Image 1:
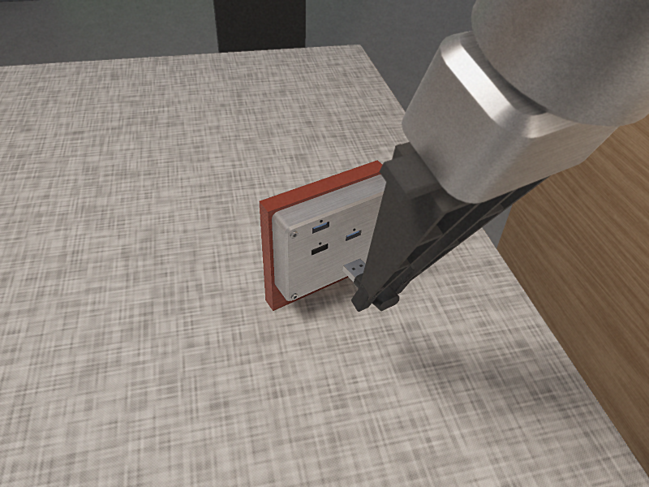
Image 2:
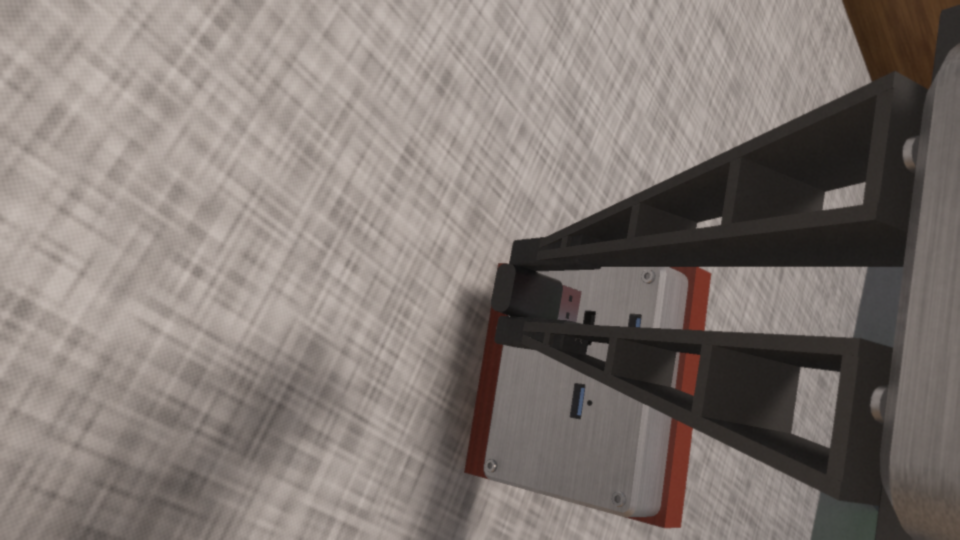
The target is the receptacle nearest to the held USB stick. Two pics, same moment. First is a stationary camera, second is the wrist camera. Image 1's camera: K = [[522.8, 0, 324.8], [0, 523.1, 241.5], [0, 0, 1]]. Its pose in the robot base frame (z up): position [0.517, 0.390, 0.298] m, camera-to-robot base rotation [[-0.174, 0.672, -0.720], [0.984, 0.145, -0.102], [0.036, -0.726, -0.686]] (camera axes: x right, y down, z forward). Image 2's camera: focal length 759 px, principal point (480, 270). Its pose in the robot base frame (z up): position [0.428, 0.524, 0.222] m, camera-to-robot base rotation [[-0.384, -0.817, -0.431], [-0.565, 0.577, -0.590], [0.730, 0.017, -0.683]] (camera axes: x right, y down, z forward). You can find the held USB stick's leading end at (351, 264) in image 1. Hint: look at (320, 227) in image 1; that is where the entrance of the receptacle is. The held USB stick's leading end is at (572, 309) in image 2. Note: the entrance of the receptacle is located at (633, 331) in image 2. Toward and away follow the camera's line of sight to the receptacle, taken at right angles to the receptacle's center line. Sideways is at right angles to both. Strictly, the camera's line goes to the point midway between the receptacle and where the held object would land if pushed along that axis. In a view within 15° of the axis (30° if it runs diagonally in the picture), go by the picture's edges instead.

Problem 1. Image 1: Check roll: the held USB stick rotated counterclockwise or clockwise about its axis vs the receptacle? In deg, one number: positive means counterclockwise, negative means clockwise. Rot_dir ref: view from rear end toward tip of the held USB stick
-2.2

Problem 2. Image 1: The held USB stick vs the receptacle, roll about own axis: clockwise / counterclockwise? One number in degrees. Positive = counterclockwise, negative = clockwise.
-2.2

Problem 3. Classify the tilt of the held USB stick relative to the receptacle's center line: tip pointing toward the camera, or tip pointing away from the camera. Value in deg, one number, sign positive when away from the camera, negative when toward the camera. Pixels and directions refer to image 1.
2.3
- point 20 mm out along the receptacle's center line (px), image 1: (338, 247)
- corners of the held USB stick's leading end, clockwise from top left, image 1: (342, 265), (360, 258), (359, 263), (342, 270)
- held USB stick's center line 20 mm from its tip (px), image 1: (371, 285)
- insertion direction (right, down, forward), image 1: [-0.53, -0.60, 0.60]
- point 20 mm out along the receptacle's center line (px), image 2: (601, 321)
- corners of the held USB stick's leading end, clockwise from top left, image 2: (570, 289), (582, 291), (575, 329), (563, 327)
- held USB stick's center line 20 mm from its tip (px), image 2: (536, 297)
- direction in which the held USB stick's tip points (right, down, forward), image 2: [0.63, 0.21, 0.75]
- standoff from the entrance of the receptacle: 35 mm
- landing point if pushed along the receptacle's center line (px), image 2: (632, 328)
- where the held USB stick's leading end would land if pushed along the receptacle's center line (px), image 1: (319, 228)

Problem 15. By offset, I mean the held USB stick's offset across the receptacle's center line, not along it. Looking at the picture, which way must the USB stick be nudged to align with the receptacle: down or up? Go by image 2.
Down
